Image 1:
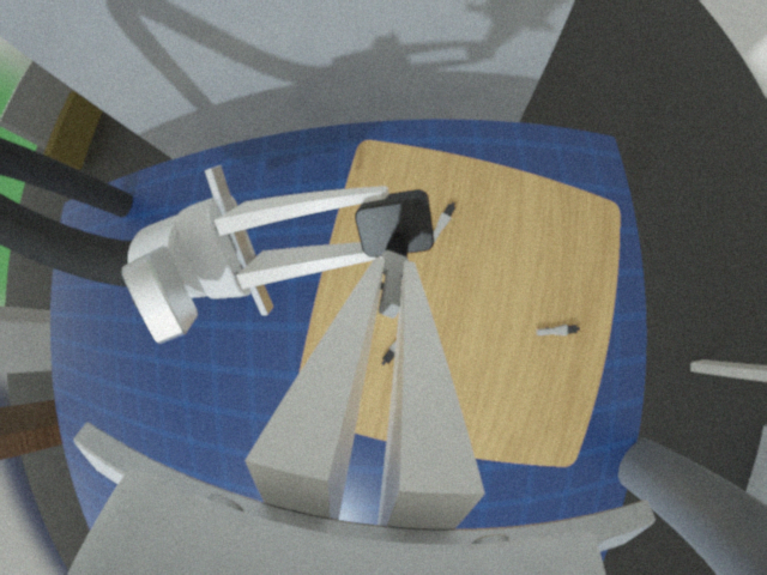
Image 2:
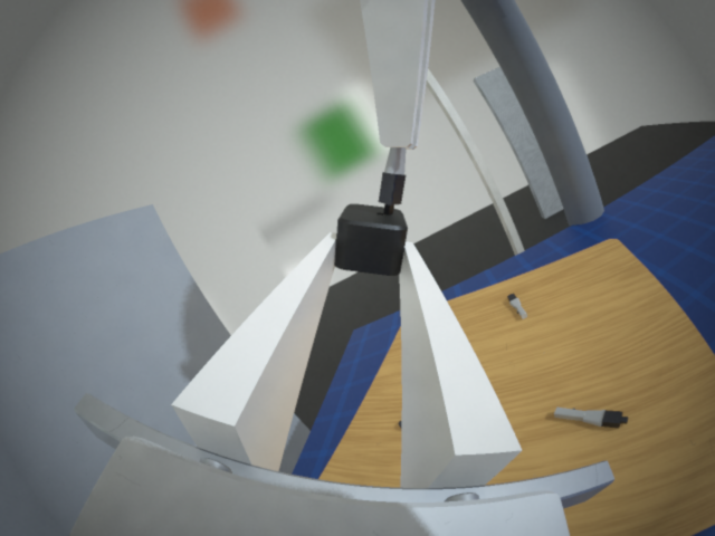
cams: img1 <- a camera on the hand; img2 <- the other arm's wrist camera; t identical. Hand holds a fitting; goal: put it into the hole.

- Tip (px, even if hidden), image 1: [397, 241]
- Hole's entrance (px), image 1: [396, 235]
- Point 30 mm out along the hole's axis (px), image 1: [390, 261]
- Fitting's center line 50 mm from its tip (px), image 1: [390, 297]
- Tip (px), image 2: [388, 214]
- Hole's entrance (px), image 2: [380, 213]
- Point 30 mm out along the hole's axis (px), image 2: [388, 147]
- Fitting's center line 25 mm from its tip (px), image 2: [396, 159]
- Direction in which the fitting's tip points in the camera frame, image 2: [-0.13, 0.91, 0.38]
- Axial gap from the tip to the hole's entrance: 0 mm
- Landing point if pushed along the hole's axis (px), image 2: [388, 214]
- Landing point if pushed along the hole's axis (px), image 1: [397, 241]

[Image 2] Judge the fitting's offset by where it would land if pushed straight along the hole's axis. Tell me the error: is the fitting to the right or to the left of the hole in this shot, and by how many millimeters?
To the right, 4 millimeters

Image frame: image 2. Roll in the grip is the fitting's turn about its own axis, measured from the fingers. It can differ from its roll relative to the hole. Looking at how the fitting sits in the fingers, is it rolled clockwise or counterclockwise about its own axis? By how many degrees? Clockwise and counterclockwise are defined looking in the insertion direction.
Hard to tell from this view: probably between 29° clockwise and 5° counterclockwise. I'd look again from closer, or from another side.

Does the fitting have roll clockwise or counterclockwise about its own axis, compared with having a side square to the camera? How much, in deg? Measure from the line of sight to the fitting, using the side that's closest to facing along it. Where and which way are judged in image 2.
Can't tell exactly from this view: somewhere between 63° clockwise and 8° clockwise. I'd look again from closer, or from another side.

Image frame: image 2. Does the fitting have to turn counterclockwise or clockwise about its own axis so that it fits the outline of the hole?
Counterclockwise
